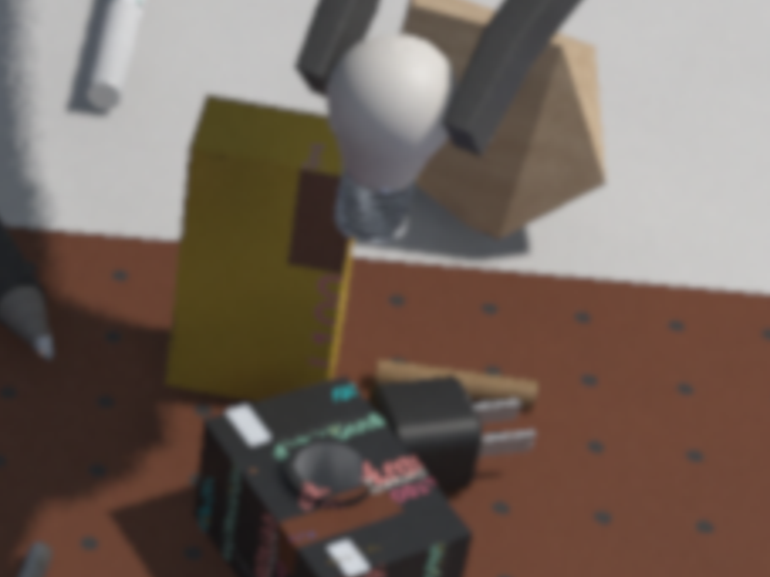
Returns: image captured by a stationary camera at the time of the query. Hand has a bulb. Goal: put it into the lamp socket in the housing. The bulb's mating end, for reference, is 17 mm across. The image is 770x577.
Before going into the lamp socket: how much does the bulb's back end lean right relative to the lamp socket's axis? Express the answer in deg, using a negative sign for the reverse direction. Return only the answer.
+1
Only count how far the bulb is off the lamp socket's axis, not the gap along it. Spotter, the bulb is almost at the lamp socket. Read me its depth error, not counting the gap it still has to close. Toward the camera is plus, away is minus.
+7.1 mm
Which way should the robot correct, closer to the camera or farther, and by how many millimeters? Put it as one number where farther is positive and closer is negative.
+7.1 mm
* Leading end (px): (370, 222)
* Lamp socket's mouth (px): (330, 467)
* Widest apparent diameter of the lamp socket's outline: 70 px
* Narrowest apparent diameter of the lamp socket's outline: 48 px
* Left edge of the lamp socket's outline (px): (296, 461)
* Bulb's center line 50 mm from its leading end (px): (401, 49)
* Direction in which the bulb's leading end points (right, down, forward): [-0.06, 0.74, 0.67]
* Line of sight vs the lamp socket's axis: 46°
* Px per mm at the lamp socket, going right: 3.9
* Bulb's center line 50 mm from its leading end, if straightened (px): (397, 47)
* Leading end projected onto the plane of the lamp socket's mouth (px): (328, 486)
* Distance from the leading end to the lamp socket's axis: 7.1 mm
